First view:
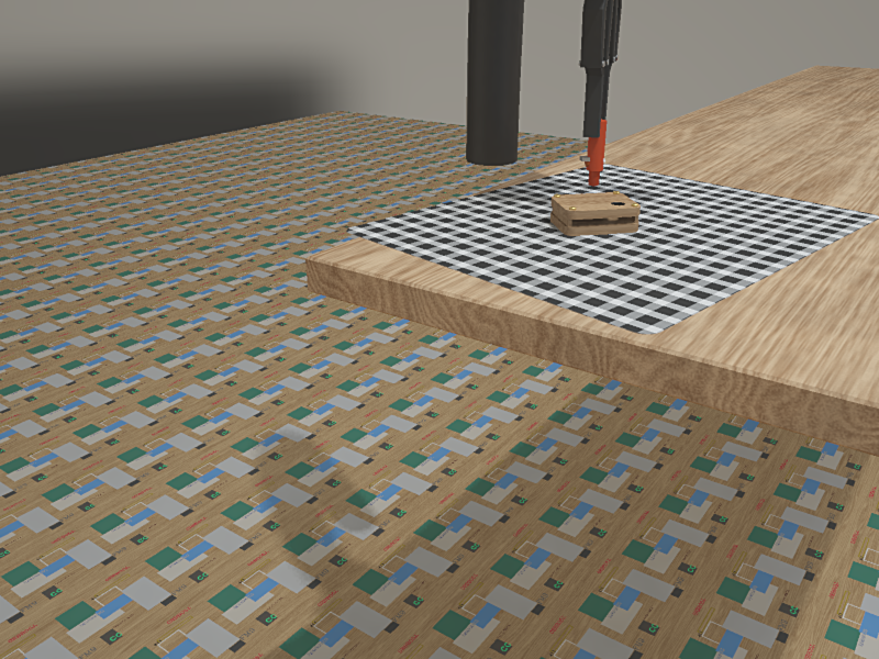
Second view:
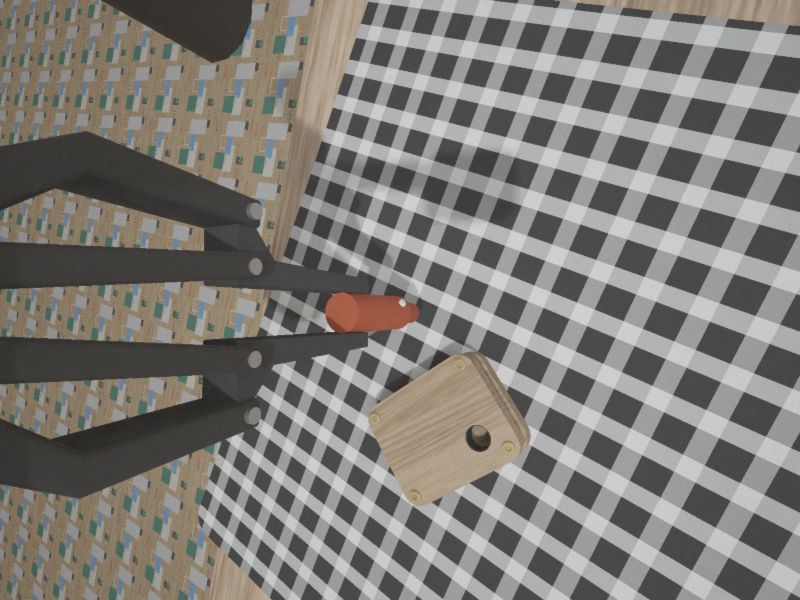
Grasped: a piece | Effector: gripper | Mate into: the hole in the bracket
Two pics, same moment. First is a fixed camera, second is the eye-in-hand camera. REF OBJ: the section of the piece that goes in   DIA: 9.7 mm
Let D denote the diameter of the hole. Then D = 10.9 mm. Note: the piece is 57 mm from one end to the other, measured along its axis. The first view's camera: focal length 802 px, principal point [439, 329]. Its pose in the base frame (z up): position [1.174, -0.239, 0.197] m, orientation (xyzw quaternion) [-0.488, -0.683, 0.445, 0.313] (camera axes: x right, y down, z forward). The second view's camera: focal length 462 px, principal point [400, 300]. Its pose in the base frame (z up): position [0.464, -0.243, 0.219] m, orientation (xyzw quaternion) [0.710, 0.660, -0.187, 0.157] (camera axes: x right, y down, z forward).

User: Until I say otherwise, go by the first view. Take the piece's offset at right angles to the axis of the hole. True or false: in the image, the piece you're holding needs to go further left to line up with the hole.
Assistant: False
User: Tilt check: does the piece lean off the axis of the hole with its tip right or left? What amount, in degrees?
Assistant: 0°
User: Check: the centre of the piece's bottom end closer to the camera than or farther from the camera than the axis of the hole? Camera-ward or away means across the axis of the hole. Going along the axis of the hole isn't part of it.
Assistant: farther
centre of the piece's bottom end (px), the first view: [593, 184]
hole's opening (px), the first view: [618, 203]
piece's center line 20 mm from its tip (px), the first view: [595, 162]
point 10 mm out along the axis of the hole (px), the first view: [619, 191]
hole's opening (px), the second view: [478, 438]
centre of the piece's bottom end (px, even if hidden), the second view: [410, 312]
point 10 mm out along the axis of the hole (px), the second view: [470, 444]
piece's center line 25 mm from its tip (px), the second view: [384, 312]
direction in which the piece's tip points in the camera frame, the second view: [0.47, 0.02, 0.88]
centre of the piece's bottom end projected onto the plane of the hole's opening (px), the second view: [410, 312]
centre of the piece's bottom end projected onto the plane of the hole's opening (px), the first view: [593, 184]
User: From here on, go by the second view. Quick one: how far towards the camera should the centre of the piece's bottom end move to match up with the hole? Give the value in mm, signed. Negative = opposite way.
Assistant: 14.2
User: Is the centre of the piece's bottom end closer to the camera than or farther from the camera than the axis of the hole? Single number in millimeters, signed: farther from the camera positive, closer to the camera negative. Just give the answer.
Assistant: 14.2
